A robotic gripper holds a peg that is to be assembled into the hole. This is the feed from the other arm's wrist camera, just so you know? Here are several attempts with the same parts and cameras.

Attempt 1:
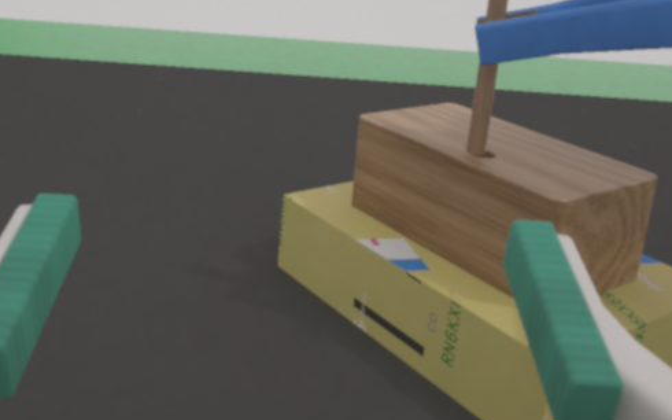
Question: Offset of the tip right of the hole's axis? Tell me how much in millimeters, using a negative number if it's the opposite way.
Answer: -3
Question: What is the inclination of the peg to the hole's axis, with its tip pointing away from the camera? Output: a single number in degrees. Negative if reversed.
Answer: 0.0
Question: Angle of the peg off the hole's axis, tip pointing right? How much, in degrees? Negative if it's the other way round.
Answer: -0.4
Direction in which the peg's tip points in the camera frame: [-0.07, 0.96, 0.27]

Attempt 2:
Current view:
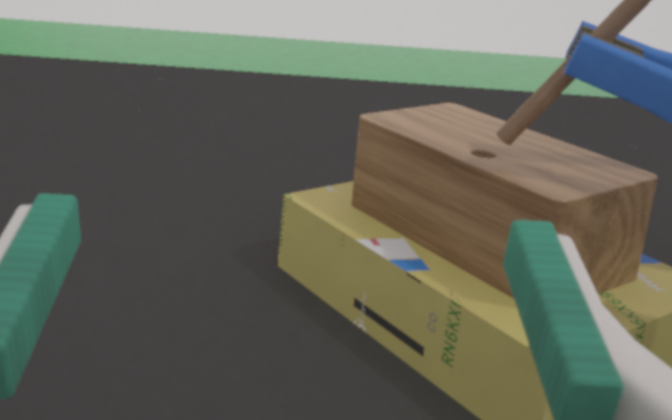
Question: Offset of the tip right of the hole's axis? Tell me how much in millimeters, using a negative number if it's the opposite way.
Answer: +6
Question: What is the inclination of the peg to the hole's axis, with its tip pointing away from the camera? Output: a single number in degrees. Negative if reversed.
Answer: +6.2
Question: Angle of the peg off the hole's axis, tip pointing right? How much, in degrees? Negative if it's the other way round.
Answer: -32.3
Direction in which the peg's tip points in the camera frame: [-0.54, 0.71, 0.45]

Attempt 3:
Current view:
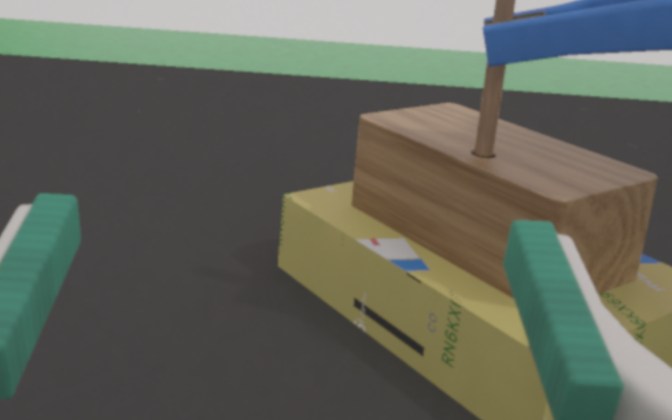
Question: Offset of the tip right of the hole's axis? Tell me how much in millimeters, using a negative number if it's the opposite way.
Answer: 0
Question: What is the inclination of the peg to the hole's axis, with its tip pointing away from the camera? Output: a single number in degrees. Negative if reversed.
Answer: 0.0
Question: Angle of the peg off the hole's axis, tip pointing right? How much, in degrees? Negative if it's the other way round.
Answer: 0.0
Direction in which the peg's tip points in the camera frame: [-0.07, 0.96, 0.27]

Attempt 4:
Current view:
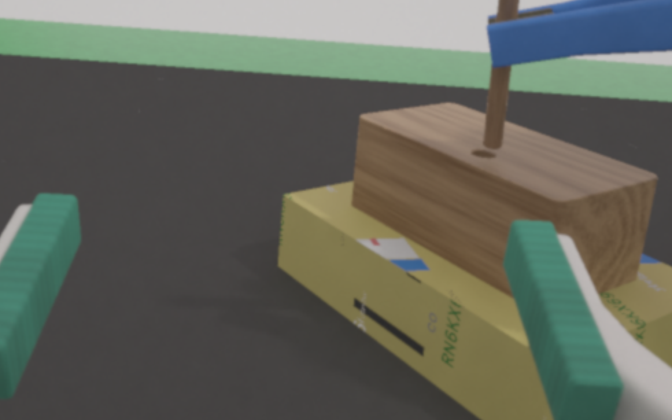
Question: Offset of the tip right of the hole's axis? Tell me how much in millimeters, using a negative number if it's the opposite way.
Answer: +2
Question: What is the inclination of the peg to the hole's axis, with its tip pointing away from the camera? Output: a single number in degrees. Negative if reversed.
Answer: +15.4
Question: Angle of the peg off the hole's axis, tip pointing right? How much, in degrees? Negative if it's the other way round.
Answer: +1.6
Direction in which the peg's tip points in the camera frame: [0.04, 0.87, 0.49]

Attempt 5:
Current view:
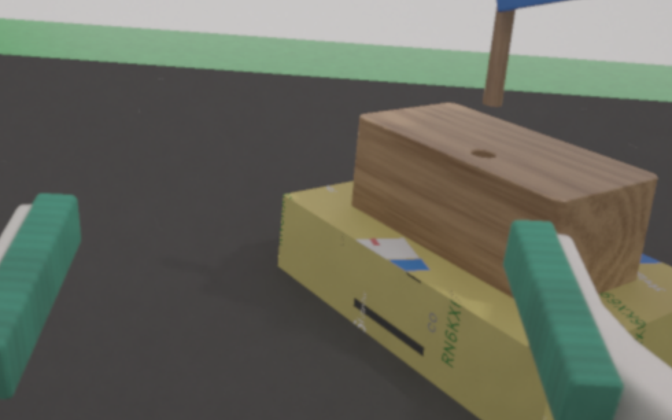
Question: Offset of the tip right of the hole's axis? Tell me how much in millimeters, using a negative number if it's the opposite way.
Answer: 0
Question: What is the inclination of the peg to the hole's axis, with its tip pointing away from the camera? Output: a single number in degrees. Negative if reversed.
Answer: 0.0
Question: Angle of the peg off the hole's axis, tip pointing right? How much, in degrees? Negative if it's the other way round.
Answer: 0.0
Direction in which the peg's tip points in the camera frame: [-0.07, 0.96, 0.27]

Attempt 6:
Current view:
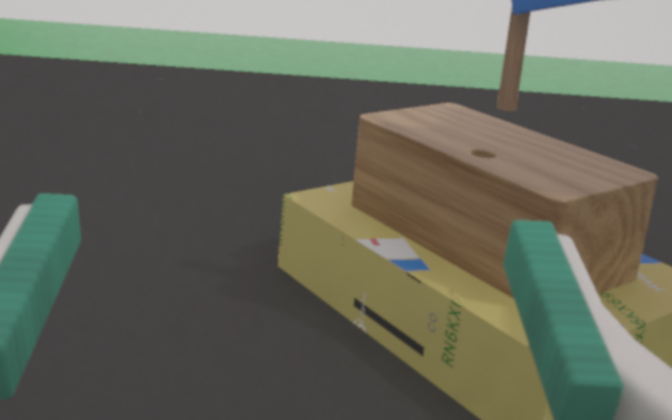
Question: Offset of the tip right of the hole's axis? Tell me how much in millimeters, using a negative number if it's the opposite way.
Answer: +5
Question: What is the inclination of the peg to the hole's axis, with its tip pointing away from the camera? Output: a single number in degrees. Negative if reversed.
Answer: -2.2
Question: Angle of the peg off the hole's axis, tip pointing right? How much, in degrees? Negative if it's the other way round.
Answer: 0.0
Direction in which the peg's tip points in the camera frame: [-0.08, 0.97, 0.23]

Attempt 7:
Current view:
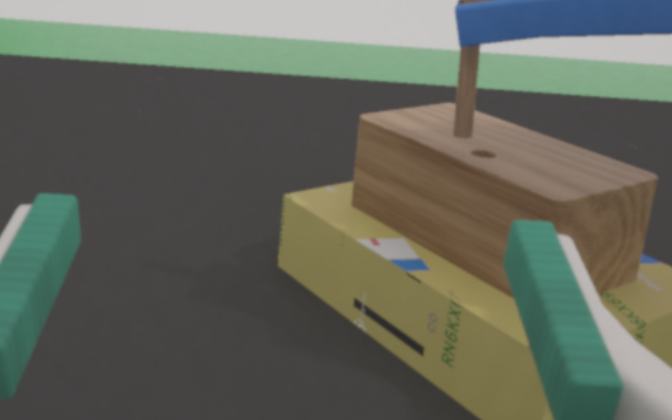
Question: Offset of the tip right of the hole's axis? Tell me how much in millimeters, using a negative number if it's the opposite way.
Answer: -7
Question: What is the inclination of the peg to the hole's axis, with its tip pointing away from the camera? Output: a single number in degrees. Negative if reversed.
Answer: -1.8
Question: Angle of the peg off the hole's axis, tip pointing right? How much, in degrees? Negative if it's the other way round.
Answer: +2.6
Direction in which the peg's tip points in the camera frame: [-0.03, 0.97, 0.22]
